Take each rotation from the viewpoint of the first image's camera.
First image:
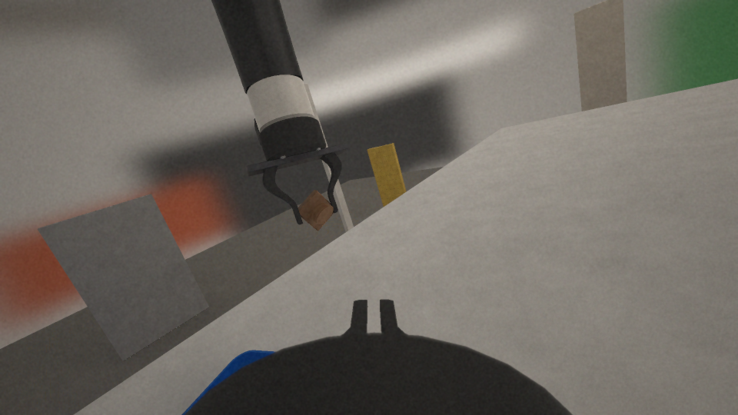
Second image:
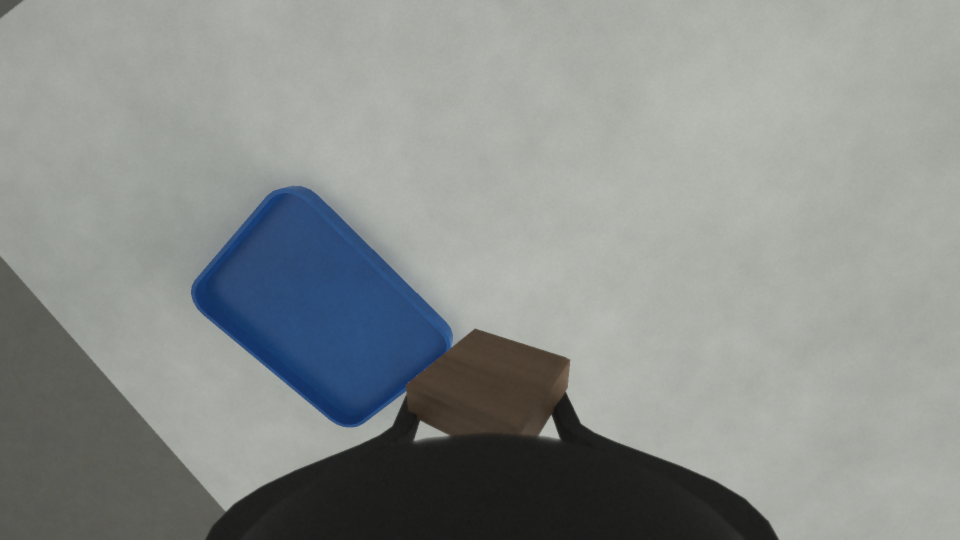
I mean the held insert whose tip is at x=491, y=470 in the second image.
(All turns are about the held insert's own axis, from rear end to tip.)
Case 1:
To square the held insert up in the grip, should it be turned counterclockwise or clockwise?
clockwise
